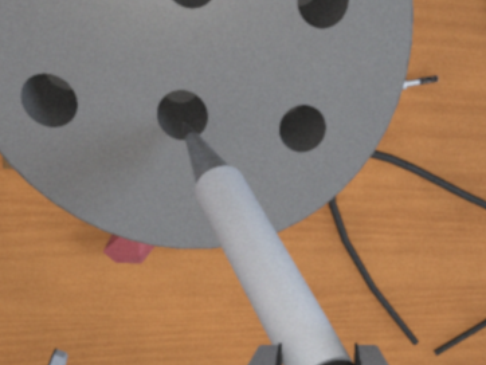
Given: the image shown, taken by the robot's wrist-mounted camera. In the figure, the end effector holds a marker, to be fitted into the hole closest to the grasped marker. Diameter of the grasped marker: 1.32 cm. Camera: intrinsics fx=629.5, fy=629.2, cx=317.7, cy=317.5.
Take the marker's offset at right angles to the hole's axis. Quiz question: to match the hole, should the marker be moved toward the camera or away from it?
Toward it

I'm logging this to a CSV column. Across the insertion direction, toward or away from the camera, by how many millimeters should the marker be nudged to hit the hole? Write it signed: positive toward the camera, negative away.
2

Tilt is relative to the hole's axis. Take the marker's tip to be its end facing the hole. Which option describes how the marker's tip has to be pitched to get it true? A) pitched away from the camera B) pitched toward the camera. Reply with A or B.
A

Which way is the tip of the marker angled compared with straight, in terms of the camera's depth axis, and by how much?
Toward the camera, 20°

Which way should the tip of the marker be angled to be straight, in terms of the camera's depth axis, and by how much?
Away from the camera, 20°

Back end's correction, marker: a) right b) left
b

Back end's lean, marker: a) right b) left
a

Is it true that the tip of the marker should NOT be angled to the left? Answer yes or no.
yes
